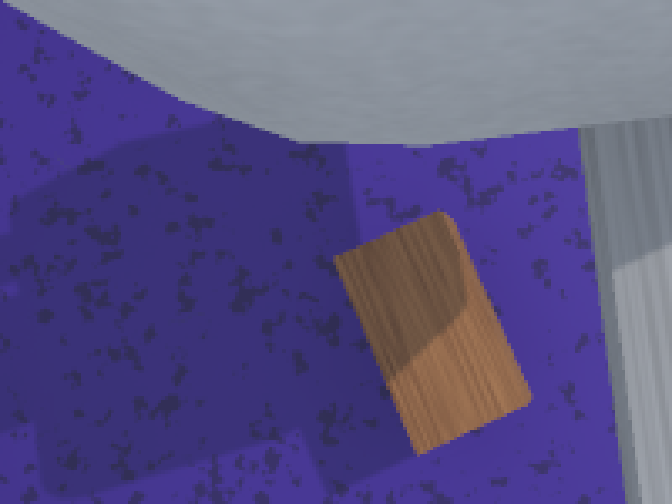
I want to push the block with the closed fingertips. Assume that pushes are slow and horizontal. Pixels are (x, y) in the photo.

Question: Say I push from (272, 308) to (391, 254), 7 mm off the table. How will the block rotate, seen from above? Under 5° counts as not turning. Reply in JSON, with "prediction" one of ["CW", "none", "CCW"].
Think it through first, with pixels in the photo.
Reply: In the photo, it goes mostly right.
The center of mass is at (436, 330).
The push's line passes above the center of mass.
Pushing right, above the center of mass, turns it clockwise.
Answer: {"prediction": "CW"}
